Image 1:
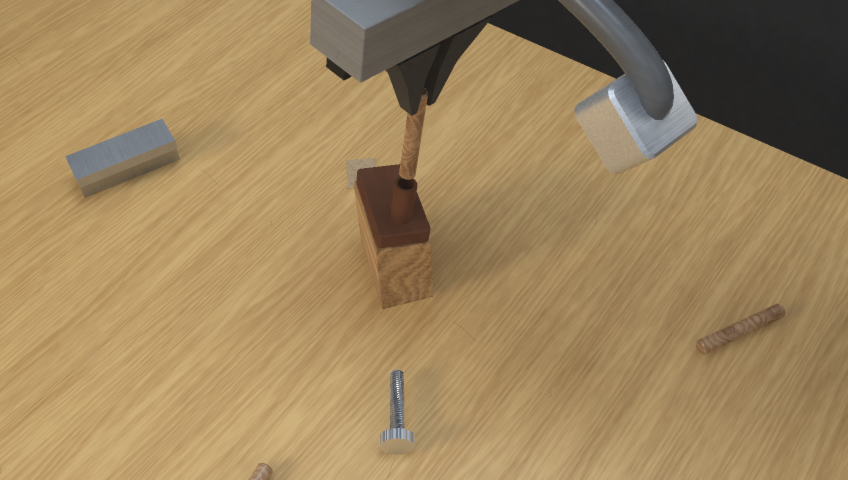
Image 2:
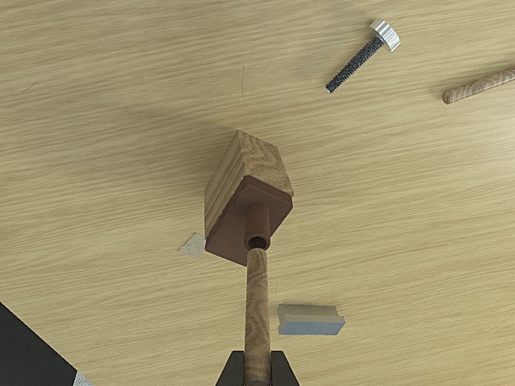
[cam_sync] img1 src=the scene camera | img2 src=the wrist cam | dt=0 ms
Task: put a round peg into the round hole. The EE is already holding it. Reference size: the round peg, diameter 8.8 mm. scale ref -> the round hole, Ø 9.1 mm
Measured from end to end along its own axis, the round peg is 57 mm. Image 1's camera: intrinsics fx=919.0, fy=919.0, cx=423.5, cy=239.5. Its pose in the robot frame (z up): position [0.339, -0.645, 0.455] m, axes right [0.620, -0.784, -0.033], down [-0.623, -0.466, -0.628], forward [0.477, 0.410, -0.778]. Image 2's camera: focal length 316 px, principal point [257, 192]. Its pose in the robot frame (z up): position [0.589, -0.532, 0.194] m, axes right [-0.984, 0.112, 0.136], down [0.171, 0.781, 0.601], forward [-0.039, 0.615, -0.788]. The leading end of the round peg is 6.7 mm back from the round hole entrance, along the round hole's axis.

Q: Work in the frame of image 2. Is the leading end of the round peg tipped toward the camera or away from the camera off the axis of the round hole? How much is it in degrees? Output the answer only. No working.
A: 0°
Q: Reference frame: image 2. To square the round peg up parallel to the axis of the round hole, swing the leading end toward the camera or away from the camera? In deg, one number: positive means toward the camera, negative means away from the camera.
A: 0
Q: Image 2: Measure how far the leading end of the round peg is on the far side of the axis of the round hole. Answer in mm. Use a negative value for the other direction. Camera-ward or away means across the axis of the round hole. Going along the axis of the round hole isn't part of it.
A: 0.1
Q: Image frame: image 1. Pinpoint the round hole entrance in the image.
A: [406, 183]
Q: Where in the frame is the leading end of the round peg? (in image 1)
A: [407, 174]
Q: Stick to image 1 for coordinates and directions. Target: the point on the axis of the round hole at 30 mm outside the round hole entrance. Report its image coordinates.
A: [412, 142]
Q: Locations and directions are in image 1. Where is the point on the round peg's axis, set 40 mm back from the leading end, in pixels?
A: [415, 118]
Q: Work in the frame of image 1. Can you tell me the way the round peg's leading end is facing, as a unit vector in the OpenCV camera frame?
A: [-0.12, 0.66, 0.75]
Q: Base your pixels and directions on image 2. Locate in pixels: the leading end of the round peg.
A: [257, 253]
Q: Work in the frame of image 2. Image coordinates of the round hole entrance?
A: [257, 243]
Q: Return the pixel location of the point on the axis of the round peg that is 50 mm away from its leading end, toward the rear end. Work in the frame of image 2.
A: [257, 362]
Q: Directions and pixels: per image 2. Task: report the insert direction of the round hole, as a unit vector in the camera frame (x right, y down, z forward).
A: [0.00, -0.54, 0.84]
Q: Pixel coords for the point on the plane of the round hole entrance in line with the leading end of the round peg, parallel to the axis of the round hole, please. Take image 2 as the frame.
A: [257, 243]
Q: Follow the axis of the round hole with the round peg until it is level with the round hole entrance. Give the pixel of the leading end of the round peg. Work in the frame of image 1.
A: [406, 183]
